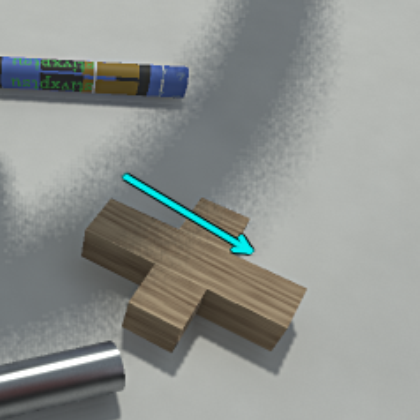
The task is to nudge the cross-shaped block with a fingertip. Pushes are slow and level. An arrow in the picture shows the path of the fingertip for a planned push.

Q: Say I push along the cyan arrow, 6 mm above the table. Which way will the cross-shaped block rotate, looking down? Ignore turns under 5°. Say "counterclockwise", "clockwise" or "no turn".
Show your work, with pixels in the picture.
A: The push goes from (125, 176) to (249, 250).
In the picture, it goes mostly right.
The center of mass is at (187, 271).
The push's line passes above the center of mass.
Pushing right, above the center of mass, turns it clockwise.
Answer: clockwise
